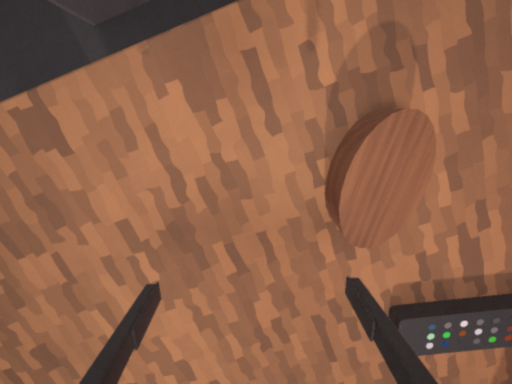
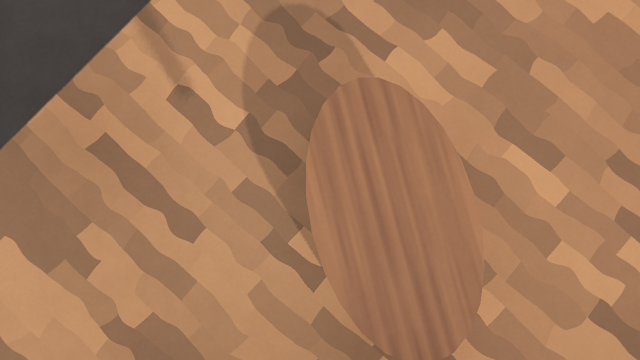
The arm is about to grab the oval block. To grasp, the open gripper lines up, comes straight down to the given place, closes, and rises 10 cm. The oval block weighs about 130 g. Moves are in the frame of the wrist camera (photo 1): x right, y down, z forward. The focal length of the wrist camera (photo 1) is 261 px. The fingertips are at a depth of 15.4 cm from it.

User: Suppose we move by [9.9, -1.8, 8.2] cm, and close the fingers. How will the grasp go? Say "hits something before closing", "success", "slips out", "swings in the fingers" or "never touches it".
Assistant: slips out
